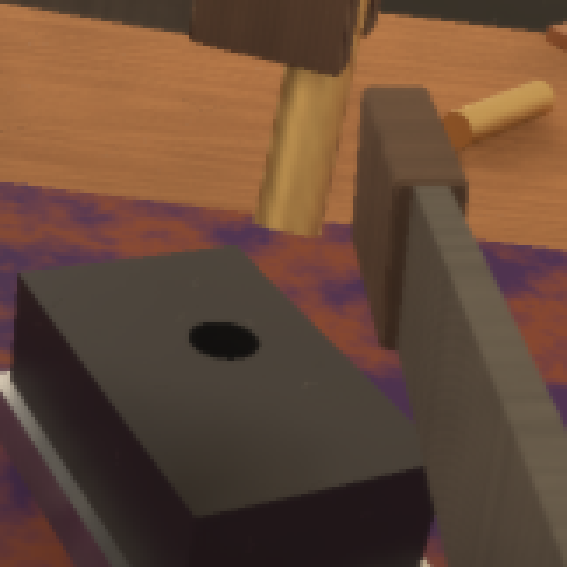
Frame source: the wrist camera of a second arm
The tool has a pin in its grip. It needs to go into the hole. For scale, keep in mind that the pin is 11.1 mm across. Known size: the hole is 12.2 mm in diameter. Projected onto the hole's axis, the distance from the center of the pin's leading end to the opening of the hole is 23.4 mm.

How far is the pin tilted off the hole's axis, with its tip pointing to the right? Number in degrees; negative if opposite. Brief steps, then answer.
Tip at (286, 228)
20 mm back along its center line: (312, 105)
If it were straight, that would be at (305, 113)
The difference has a component of 6.5 px to the right
At about 6.4 px/mm, that's 6.5 / 6.4 = 1.0 mm
Its top leans asin(1.0 / 20) = 3° that way, so its tip points to the left
Answer: -3
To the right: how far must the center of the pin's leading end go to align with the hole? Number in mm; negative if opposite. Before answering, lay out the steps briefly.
Tip at (286, 228), hole at (224, 340)
Gap along the axis ≈ 23.4 mm
Pushed straight in, it lands at (266, 352)
Its miss has a component of 43.5 px to the right
Scale that way ≈ 5.99 px/mm
Offset = 43.5 / 5.99 = 7.3 mm
Answer: -7.3
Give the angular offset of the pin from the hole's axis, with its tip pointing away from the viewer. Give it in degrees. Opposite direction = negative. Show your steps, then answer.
If it were straight, the pin would be seen about 63° from end-on
It's seen about 84° from end-on
Its top leans 84 - 63 = 21° away from the viewer, so its tip points toward the viewer
Answer: -21
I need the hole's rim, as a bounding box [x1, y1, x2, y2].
[188, 321, 260, 359]
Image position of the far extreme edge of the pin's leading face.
(286, 224)
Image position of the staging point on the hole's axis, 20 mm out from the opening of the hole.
(240, 235)
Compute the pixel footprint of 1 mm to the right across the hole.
6.0
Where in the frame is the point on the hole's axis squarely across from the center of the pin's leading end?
(242, 216)
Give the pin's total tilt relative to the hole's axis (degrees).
21 degrees
